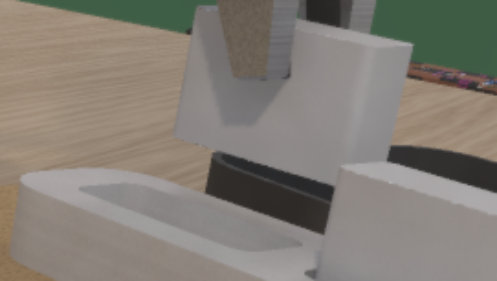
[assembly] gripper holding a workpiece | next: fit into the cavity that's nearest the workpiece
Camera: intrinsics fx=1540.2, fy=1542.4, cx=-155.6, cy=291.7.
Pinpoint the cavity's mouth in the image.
(186, 215)
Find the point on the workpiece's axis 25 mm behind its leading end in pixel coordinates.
(300, 29)
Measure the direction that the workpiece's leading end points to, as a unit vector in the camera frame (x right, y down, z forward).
[-0.11, 0.94, 0.31]
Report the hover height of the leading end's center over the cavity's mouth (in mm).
10.9 mm
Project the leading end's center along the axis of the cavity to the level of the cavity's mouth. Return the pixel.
(262, 213)
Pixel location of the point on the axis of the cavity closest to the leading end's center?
(197, 158)
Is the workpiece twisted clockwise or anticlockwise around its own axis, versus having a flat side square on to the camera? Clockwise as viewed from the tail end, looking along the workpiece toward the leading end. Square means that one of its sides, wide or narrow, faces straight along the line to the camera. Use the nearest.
clockwise
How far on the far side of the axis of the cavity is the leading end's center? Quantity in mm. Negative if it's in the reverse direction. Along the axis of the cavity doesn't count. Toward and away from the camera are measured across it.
+12.7
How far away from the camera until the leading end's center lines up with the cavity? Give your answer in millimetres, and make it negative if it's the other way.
-12.7
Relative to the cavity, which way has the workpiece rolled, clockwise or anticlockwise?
anticlockwise
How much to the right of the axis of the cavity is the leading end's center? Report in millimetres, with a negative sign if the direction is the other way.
+13.9
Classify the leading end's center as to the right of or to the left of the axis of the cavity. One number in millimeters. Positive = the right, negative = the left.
+13.9
